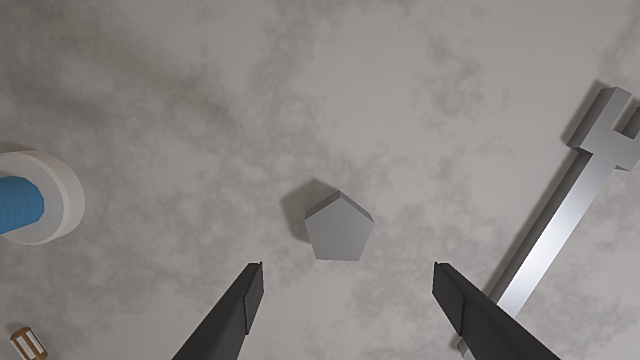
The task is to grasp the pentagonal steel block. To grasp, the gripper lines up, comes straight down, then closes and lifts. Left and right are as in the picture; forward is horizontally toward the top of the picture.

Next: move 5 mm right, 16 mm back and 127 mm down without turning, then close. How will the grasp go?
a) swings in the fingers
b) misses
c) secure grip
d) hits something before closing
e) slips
c
